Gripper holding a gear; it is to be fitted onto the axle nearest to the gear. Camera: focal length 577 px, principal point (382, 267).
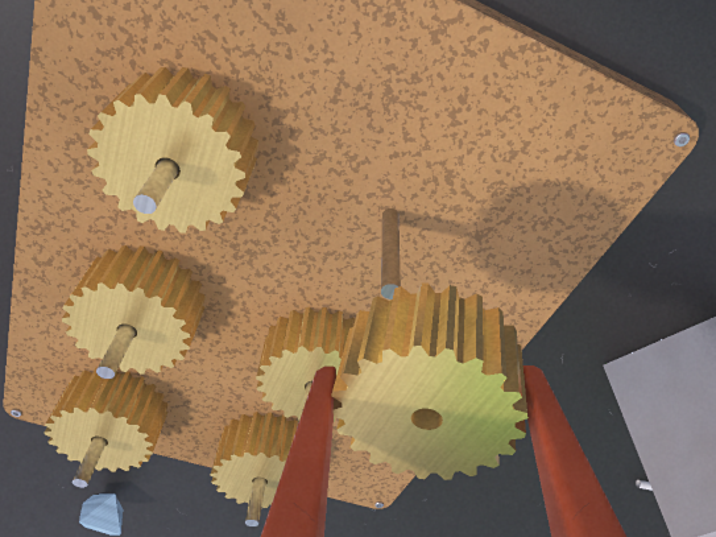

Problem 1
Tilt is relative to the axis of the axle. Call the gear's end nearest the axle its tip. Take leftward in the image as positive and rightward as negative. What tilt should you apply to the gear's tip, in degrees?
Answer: 7°

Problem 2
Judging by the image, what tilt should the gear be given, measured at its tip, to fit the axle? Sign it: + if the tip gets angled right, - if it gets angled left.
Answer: -7°

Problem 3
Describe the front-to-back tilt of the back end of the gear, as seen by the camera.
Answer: Leaning toward the camera

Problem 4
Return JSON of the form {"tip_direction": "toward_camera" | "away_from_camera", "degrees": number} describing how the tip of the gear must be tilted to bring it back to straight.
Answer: {"tip_direction": "toward_camera", "degrees": 3}

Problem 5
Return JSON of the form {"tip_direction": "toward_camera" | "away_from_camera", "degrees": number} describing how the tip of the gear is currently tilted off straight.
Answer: {"tip_direction": "away_from_camera", "degrees": 3}

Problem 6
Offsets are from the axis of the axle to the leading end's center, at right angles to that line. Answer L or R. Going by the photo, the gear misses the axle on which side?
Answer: R

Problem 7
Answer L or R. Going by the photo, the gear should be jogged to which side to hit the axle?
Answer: L

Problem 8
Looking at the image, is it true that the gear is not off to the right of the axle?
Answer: No
